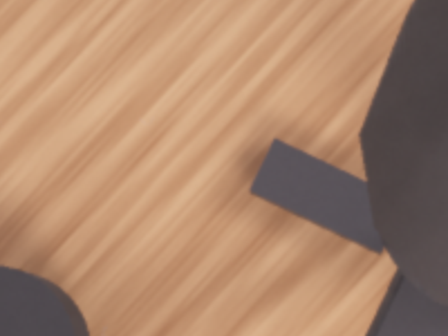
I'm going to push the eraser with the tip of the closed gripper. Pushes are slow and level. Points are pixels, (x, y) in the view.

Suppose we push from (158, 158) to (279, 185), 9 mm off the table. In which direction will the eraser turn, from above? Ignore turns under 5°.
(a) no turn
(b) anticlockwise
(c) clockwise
a
